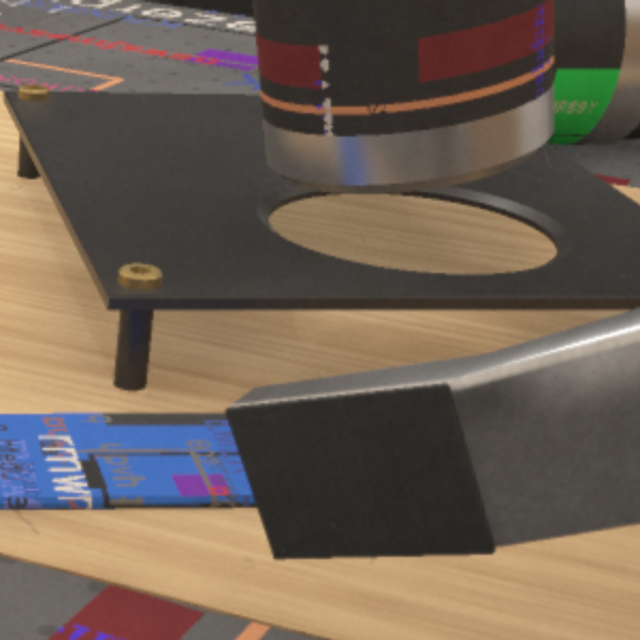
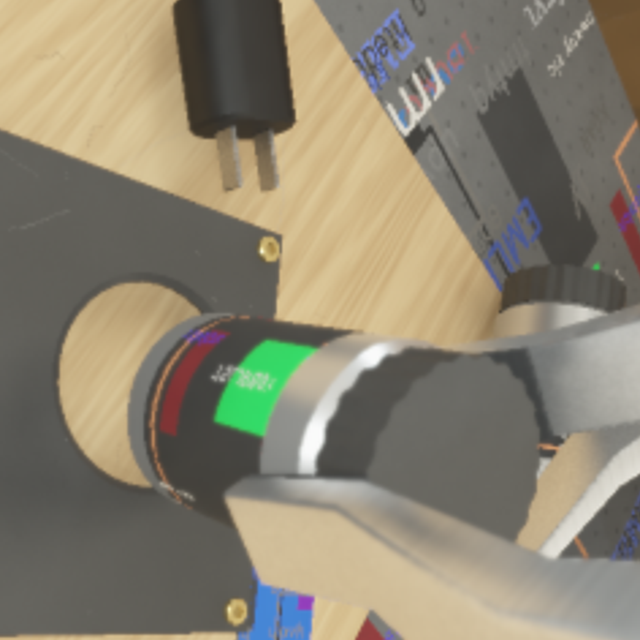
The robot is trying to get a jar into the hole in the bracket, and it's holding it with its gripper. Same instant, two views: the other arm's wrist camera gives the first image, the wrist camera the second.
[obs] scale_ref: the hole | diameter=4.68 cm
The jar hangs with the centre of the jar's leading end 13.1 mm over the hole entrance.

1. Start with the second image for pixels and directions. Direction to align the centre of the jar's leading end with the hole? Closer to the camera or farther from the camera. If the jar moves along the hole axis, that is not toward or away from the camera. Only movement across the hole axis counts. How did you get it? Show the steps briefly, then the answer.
The second image: leading end at (209, 410), hole at (153, 384)
The first image: leading end at (407, 154), hole at (412, 222)
Let g be the gap along the axis, d the offset away from the second image's camera, and s the offset downward in the second image
s ≈ 7.0 mm
In the second image it looks 11.6 mm out along the axis: 0.56 g + 0.83 d - 0.02 s = 11.6
In the first image it looks 10.2 mm out along the axis: 0.96 g - 0.23 d - 0.16 s = 10.2
Solving: g = 13.1 mm, d = 5.3 mm
Answer: Closer
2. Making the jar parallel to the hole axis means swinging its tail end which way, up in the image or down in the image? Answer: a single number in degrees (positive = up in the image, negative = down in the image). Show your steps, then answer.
Leading end at (209, 410)
50 mm back along its center line: (359, 454)
If it were straight, that would be at (376, 399)
The difference has a component of 52.4 px down in the image
At about 5.54 px/mm, that's 52.4 / 5.54 = 9.5 mm
Its tail end leans asin(9.5 / 50) = 11° that way, so its leading end points up in the image
Answer: 11
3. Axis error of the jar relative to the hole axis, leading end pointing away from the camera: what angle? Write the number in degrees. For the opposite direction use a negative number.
5
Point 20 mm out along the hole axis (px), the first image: (434, 99)
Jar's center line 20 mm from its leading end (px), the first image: (401, 23)
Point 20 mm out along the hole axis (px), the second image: (206, 378)
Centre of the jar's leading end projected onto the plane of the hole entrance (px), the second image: (176, 412)
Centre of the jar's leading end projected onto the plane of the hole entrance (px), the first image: (393, 235)
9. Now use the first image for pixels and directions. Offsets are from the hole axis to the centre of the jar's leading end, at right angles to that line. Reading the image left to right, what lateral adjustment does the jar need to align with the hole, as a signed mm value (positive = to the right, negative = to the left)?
+2.6 mm
